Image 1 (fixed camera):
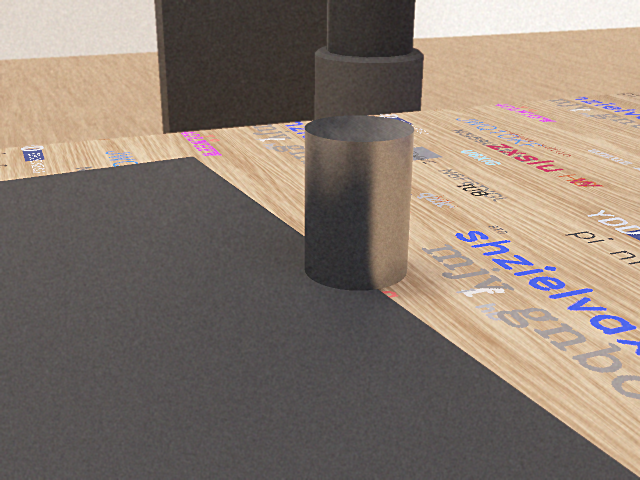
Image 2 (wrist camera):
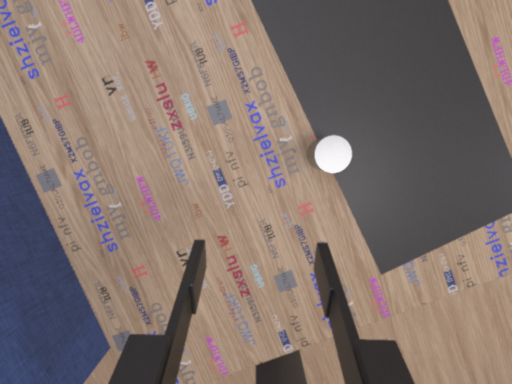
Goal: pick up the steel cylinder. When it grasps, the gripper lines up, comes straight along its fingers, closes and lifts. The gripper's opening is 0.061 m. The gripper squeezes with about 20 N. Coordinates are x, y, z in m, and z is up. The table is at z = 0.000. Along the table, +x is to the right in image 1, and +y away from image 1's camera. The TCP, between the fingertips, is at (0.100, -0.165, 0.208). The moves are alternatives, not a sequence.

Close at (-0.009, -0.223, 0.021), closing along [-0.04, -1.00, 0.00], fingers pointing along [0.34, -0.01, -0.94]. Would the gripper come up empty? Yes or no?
Yes

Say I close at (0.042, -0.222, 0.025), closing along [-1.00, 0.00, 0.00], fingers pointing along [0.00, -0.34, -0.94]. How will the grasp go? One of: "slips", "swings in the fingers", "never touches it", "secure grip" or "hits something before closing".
hits something before closing

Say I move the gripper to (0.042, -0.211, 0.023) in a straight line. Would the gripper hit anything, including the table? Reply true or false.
true
